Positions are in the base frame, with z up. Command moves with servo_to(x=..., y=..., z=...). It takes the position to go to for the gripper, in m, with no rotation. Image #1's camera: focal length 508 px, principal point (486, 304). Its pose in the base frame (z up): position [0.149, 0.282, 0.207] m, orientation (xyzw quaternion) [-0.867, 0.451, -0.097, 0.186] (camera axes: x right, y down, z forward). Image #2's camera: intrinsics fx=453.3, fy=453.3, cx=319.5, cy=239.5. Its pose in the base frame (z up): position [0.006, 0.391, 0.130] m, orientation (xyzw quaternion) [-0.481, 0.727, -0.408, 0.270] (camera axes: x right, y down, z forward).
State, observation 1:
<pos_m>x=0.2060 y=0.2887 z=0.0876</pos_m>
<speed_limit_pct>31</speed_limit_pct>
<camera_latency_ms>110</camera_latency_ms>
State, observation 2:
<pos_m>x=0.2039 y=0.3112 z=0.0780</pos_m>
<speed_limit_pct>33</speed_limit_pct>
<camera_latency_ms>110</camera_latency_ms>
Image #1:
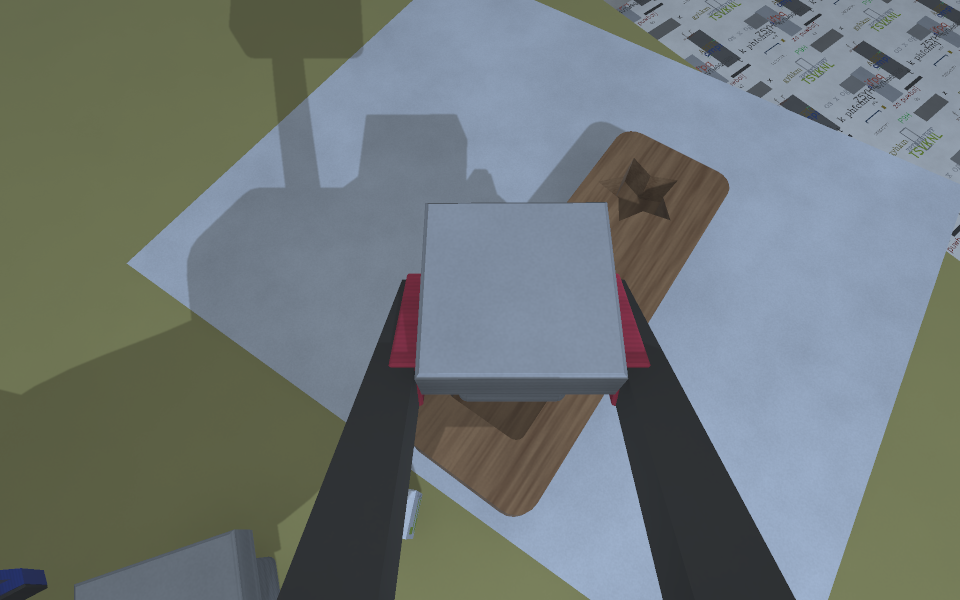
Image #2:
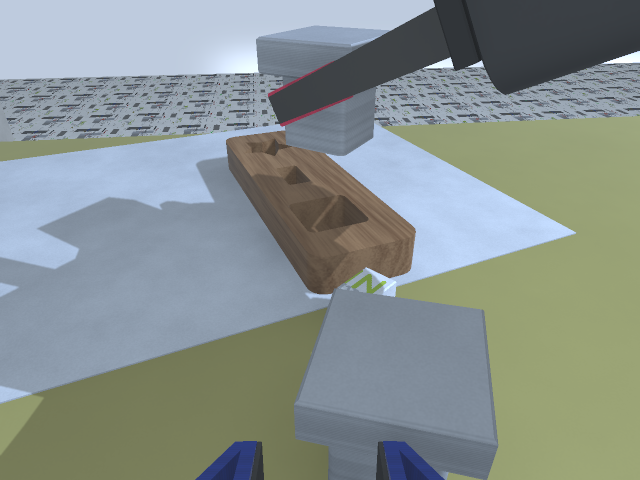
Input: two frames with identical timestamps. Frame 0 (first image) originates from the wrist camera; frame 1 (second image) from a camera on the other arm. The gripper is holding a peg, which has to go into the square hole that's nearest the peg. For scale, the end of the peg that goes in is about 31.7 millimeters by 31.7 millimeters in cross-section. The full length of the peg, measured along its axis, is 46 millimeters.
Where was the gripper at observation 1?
x=0.2060 y=0.2887 z=0.0876
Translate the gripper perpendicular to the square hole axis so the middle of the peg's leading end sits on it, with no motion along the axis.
servo_to(x=0.2048, y=0.3118, z=0.0780)
